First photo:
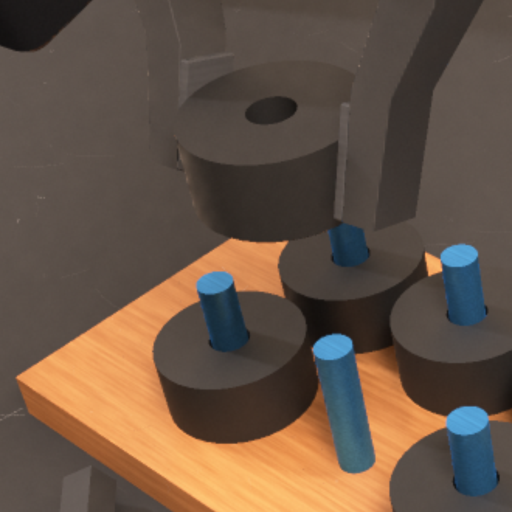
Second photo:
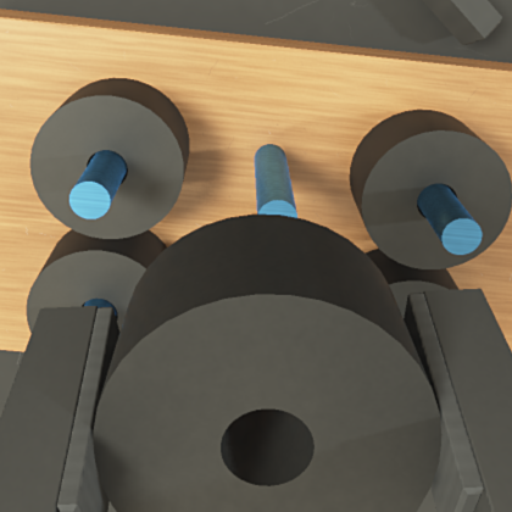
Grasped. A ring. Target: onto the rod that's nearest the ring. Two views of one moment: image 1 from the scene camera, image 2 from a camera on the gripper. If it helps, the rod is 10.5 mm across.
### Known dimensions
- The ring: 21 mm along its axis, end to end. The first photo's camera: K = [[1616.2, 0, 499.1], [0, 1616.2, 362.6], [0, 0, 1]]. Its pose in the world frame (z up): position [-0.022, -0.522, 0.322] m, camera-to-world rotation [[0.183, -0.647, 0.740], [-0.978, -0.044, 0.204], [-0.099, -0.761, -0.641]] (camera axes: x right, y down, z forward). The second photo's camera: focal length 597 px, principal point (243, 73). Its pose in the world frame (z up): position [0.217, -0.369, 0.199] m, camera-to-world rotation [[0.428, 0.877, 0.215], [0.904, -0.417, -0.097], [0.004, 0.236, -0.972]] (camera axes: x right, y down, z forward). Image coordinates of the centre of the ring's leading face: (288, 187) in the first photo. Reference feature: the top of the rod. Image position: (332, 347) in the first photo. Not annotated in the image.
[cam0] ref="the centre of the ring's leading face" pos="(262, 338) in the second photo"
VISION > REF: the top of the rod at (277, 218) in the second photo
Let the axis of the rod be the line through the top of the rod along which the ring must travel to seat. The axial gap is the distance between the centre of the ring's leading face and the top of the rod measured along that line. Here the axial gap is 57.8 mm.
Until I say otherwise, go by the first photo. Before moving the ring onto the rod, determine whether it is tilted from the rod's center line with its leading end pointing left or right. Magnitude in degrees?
0 deg

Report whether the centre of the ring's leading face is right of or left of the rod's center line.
left

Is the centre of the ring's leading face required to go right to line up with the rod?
yes

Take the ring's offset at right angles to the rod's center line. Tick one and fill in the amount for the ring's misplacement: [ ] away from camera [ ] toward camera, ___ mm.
Toward camera, 10.2 mm

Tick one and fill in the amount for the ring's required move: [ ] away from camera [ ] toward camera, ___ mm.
Away from camera, 10.2 mm

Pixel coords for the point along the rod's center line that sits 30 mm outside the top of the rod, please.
(313, 255)

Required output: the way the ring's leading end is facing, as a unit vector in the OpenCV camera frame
[0.10, 0.76, 0.64]

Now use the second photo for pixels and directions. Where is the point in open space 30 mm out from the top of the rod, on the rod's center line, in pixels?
(286, 285)

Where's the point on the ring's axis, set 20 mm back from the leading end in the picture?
(267, 441)

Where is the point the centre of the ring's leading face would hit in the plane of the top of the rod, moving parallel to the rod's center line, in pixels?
(254, 188)

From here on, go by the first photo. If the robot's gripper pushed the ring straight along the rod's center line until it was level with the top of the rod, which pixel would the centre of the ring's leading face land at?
(329, 372)
